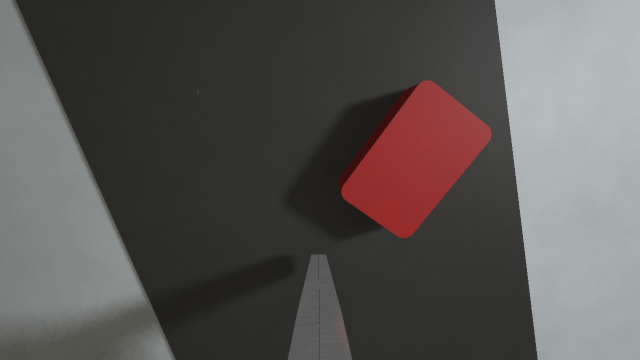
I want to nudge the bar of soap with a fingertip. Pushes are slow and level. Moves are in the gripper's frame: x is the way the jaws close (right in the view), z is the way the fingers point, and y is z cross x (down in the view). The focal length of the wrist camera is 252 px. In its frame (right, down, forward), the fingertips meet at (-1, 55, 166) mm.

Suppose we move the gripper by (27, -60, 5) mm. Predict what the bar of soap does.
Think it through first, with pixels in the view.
The push goes from (318, 263) to (360, 172).
In the view, it goes mostly up.
The center of mass is at (407, 161).
The push's line passes left of the center of mass.
Pushing up, left of the center of mass, turns it clockwise.
Answer: It slides, and turns clockwise by about 20° (seen from above).

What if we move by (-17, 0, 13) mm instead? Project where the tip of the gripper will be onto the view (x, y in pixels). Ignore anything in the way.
(294, 253)

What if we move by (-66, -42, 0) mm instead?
(209, 204)
